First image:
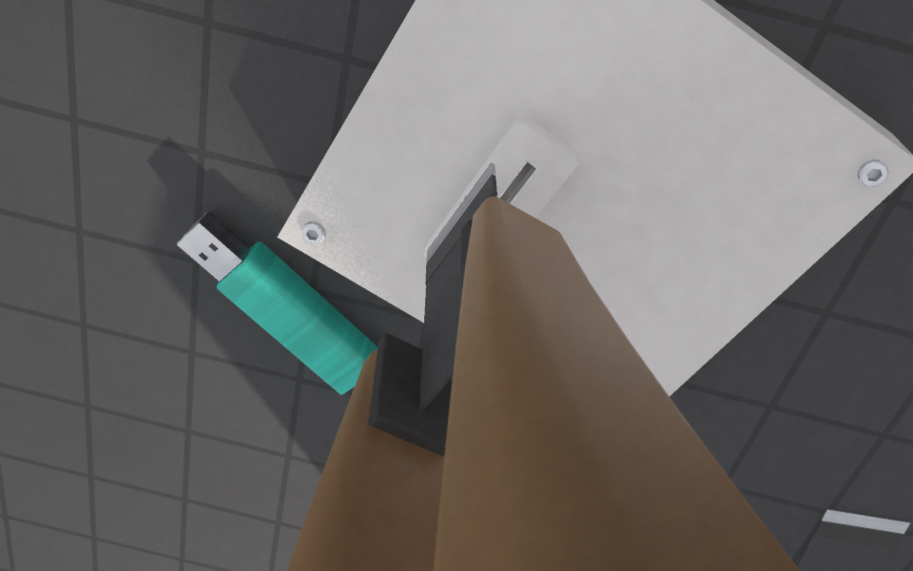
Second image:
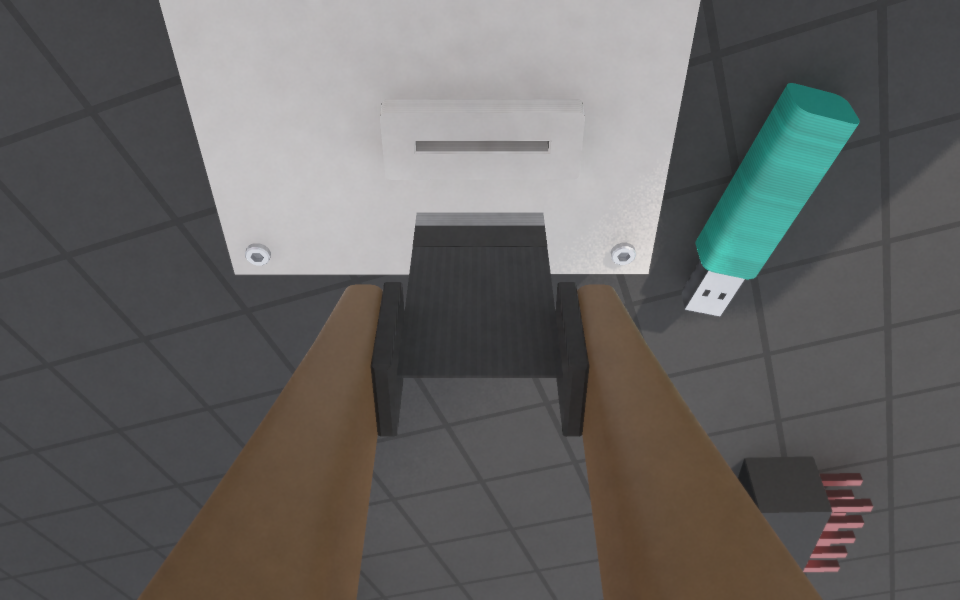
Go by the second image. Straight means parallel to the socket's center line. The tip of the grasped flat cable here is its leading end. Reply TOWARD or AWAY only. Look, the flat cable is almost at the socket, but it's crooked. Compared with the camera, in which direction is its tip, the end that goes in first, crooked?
AWAY

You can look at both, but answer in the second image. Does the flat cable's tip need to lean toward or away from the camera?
It needs to lean toward the camera.

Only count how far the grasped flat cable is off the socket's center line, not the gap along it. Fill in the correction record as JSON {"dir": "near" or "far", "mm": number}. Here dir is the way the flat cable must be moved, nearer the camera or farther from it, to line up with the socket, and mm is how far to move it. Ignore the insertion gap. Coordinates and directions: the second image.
{"dir": "near", "mm": 7.2}

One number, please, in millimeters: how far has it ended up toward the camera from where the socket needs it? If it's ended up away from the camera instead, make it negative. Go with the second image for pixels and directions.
-7.2 mm
